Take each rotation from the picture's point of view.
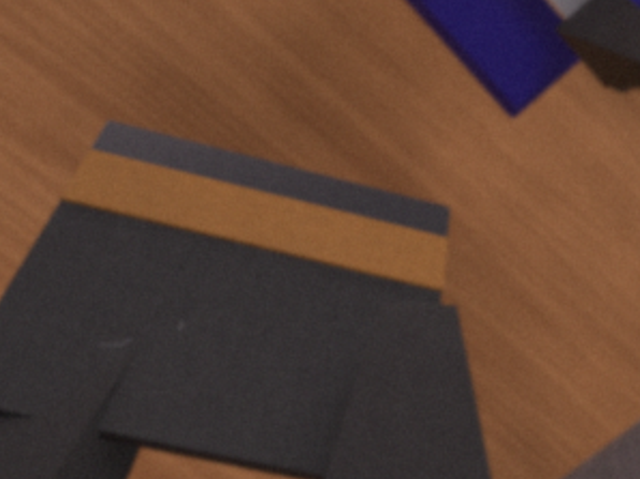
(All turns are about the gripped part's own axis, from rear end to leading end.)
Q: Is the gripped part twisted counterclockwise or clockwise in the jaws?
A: Clockwise
